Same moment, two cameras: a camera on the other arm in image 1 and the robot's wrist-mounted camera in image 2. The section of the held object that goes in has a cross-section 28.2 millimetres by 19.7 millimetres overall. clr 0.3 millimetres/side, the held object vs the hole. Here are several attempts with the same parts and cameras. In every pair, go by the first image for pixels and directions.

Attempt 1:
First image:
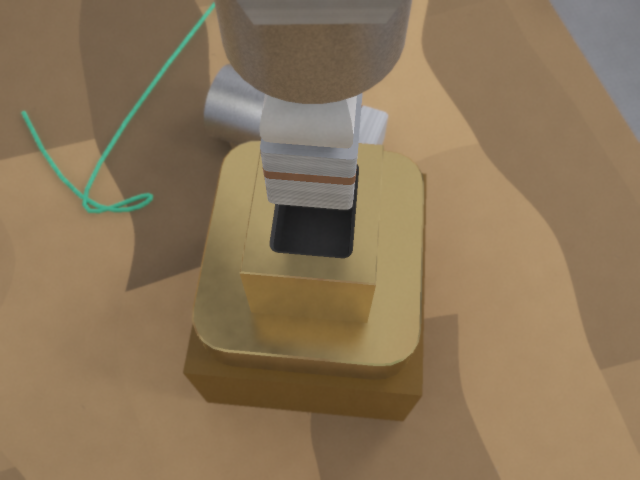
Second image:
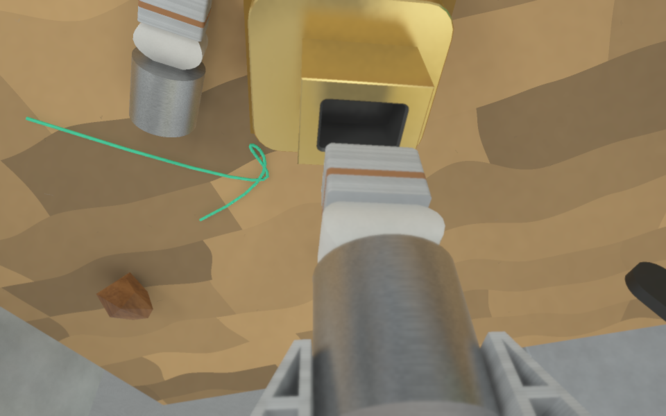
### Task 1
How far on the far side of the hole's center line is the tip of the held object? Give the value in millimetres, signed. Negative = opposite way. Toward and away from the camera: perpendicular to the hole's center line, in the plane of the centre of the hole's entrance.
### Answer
0.0
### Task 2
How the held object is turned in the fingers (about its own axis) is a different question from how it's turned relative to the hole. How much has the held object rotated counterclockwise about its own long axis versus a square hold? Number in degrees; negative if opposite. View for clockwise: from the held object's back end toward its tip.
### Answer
-6.3
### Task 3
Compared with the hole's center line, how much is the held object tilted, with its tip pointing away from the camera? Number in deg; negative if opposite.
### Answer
-0.3
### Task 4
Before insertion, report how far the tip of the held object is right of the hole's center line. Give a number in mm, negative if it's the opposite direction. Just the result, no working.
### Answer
0.0
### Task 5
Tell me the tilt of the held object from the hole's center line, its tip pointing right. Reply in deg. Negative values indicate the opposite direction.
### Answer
0.1
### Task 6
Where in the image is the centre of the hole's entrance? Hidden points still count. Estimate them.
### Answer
[315, 204]

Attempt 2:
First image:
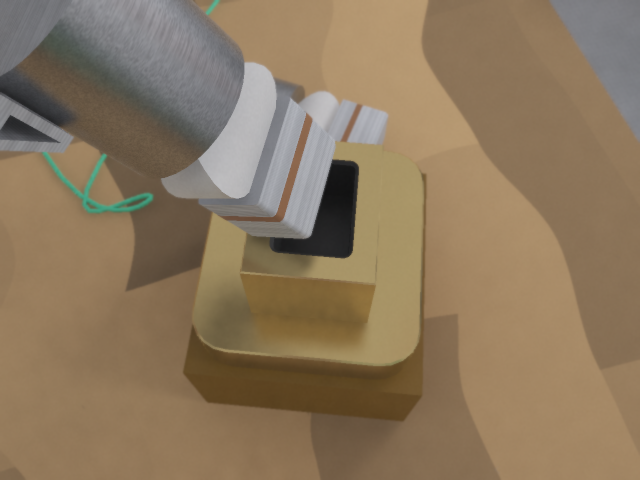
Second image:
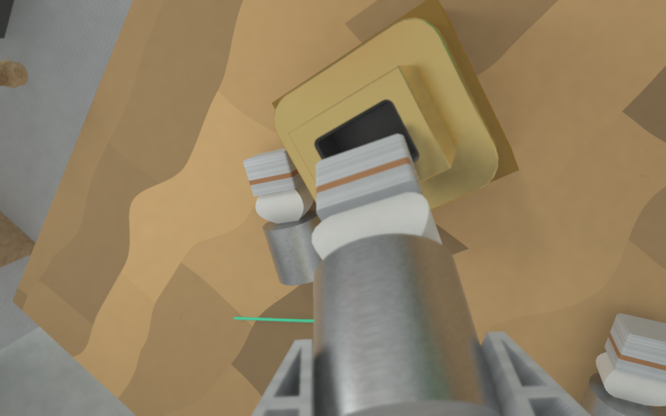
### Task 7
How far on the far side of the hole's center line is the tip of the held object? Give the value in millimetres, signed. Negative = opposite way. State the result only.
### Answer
0.6
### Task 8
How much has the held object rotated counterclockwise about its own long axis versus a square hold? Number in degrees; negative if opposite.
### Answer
21.6
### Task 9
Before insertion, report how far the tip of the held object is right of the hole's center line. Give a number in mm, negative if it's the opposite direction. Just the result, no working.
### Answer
-5.4
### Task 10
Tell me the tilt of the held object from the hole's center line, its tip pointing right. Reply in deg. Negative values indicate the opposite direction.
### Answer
32.8
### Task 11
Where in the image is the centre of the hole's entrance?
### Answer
[315, 204]

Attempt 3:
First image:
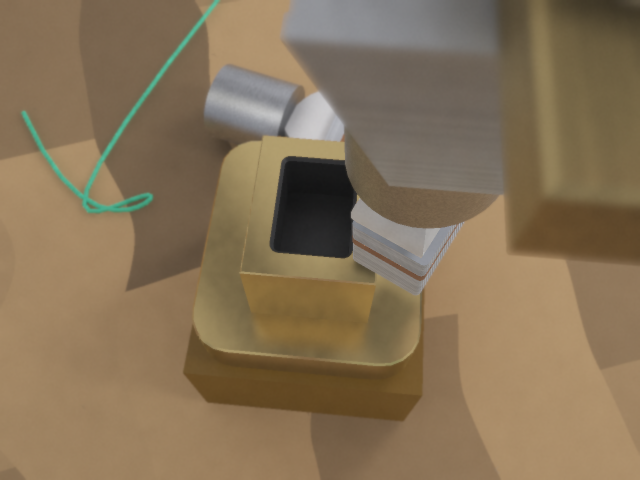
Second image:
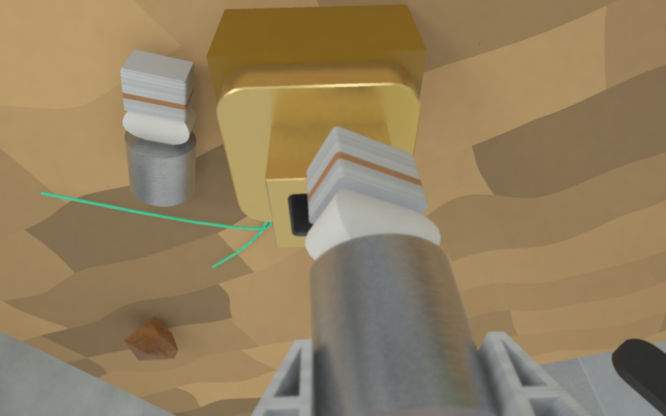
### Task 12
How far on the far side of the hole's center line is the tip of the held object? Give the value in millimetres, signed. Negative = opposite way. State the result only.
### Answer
-7.1
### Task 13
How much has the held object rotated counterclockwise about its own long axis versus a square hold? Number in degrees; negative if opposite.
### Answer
-28.1
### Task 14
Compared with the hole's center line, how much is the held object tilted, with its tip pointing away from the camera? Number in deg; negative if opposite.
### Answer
2.5
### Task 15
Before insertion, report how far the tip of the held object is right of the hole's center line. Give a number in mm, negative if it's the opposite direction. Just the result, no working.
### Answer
26.6
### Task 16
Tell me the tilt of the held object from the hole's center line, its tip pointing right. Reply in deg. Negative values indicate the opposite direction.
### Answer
2.9
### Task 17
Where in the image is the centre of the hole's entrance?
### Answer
[315, 204]

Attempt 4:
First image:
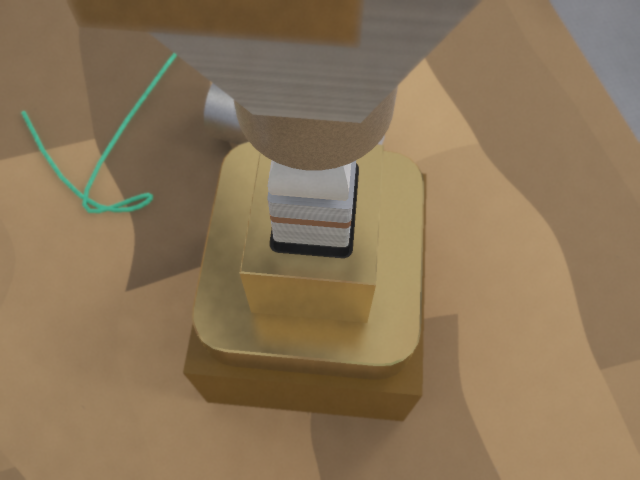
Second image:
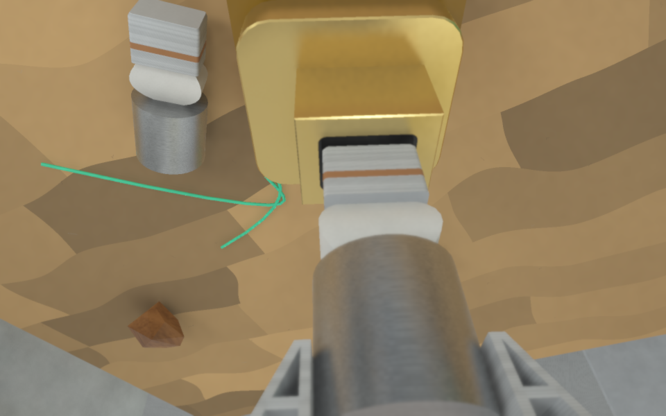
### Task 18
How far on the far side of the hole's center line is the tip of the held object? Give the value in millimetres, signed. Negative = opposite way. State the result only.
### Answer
0.0
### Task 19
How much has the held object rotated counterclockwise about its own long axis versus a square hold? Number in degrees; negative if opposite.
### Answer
0.0
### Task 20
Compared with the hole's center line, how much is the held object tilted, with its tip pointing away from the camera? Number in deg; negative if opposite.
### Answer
0.0
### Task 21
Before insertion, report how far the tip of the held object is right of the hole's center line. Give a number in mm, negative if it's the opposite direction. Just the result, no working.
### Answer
0.0
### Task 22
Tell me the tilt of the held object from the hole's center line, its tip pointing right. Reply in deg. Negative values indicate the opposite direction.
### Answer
0.0
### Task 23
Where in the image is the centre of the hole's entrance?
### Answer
[315, 204]

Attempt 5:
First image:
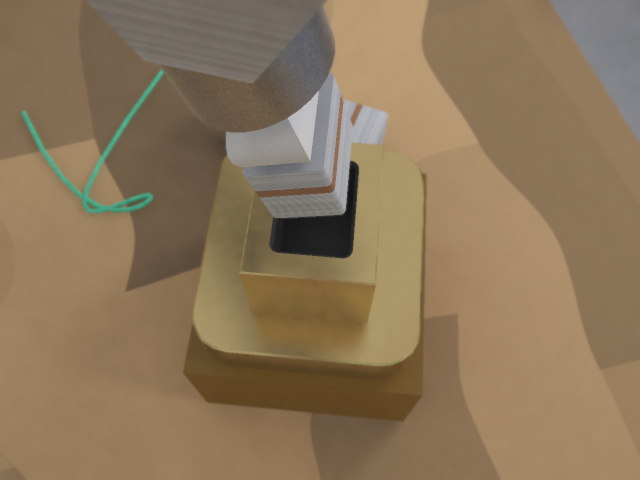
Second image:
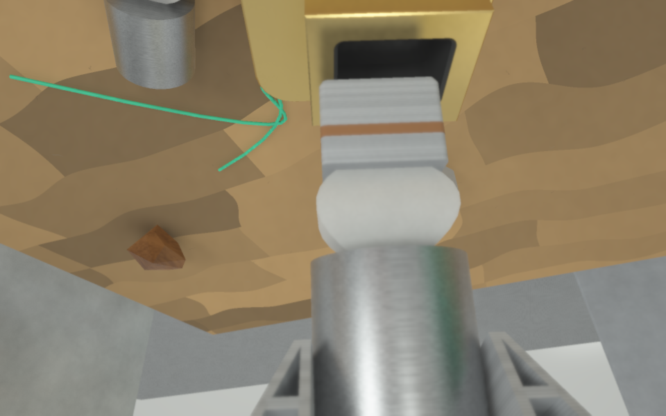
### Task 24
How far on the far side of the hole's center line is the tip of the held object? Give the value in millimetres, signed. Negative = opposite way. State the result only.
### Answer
5.3
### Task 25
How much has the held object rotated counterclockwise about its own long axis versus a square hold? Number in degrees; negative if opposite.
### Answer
0.0
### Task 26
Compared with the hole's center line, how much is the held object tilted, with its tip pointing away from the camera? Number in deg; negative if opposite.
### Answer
-1.6
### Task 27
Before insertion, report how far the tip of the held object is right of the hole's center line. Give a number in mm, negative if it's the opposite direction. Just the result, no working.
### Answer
-0.2
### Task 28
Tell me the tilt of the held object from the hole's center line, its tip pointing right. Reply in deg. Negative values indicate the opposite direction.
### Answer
16.1
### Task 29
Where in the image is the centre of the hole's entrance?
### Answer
[315, 204]
